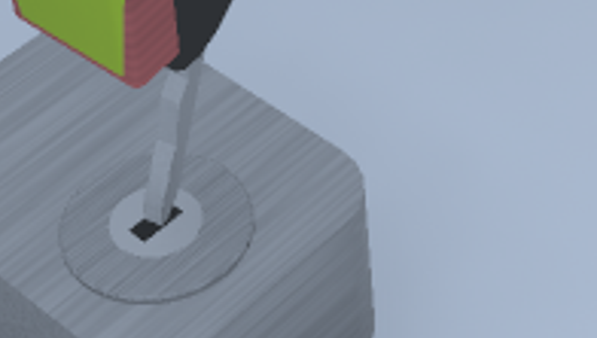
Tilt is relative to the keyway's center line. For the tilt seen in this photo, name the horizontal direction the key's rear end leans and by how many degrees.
Right, 17°
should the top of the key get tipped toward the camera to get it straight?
yes
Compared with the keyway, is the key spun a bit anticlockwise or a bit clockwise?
anticlockwise
